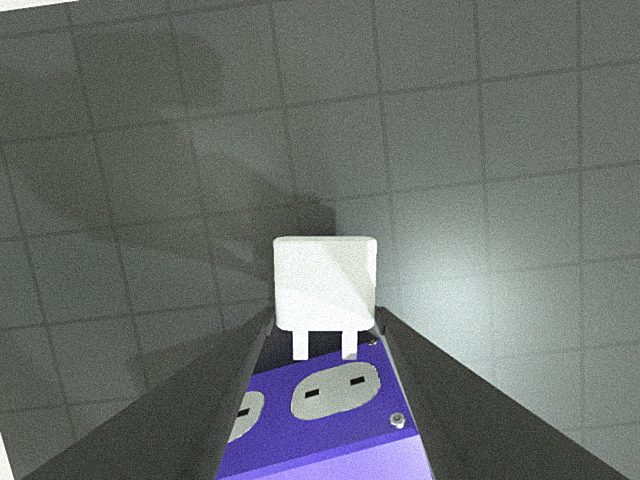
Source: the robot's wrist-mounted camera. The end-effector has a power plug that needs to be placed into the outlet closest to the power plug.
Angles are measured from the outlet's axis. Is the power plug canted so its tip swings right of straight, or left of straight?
Left

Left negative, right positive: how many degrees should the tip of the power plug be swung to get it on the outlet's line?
16°

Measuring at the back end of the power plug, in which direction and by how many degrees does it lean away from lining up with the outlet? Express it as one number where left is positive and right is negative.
-16°

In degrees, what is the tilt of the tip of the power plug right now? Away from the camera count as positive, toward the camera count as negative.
+5°

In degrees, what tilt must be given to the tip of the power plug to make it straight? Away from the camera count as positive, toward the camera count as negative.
-5°

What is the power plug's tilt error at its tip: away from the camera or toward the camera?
The tip is off by 5° away from the camera.
